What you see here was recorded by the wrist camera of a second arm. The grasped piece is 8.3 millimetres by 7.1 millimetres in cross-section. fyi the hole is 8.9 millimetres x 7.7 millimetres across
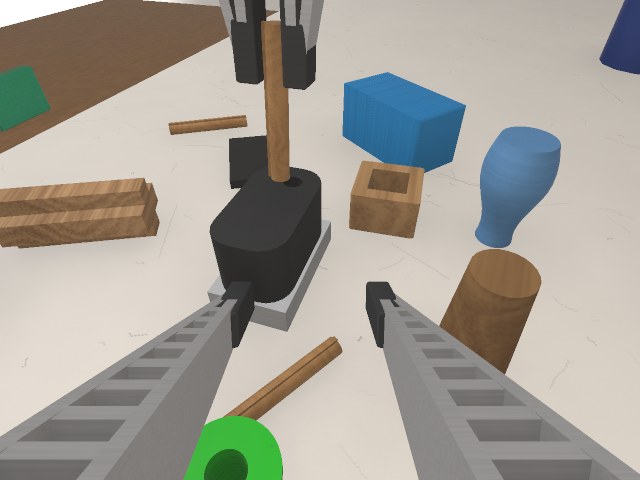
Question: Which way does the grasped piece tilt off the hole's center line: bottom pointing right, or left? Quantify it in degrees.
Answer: 3 deg left
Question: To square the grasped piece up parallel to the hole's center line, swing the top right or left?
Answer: left
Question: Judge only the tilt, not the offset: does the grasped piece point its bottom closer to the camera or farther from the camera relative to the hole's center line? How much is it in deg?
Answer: 3 deg closer
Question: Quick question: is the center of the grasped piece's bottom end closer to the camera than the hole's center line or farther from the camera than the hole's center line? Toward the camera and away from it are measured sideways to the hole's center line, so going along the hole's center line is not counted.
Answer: closer
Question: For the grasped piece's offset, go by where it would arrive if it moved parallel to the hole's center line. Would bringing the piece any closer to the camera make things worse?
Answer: Yes
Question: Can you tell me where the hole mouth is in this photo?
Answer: (293, 181)
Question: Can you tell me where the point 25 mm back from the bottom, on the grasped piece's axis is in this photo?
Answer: (278, 114)
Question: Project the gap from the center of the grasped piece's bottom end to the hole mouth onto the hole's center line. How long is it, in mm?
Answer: 6.0 mm
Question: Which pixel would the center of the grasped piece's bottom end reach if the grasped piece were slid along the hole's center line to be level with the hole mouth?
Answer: (281, 190)
